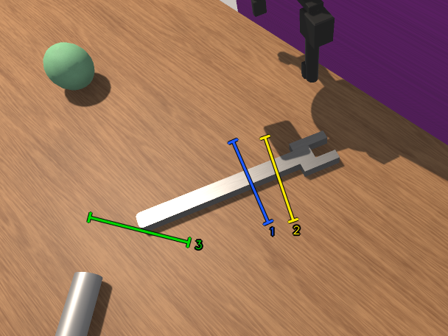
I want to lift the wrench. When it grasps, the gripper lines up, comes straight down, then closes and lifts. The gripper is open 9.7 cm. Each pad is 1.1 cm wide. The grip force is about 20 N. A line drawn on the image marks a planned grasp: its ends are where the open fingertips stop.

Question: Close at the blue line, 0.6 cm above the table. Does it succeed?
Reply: Yes.
